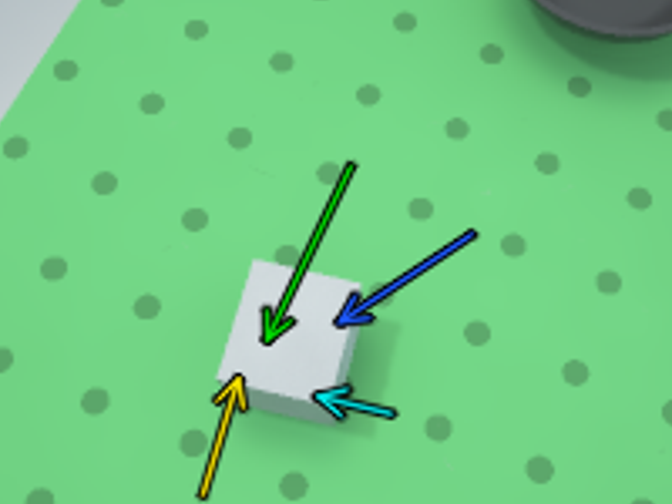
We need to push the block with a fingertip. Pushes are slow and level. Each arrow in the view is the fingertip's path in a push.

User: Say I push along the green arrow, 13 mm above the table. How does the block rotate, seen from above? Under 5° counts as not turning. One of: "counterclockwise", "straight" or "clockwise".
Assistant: counterclockwise
